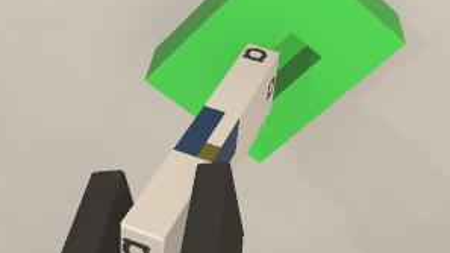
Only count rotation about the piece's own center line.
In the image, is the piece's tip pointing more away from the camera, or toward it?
away
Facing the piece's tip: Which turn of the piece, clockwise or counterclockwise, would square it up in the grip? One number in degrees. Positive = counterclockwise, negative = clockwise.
-14.3
